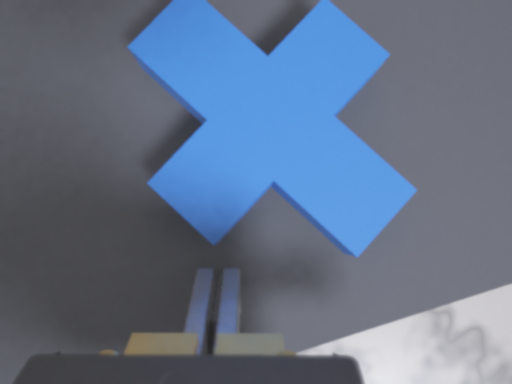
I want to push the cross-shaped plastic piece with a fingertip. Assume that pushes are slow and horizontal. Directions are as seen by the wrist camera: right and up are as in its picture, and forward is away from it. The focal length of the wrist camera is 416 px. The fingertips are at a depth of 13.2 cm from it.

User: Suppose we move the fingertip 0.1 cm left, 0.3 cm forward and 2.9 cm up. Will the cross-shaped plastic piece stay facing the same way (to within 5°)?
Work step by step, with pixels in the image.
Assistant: The push goes from (219, 291) to (216, 199).
In the image, it goes mostly up.
The center of mass is at (269, 124). Projected to the push's height, it's at (268, 128).
The push's line passes left of the center of mass.
Pushing up, left of the center of mass, turns it clockwise.
Answer: No

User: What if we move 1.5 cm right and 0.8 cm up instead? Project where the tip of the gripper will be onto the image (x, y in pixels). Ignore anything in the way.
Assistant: (267, 266)

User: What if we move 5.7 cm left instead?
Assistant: (39, 291)

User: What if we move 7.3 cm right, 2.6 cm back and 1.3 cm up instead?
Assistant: (495, 265)
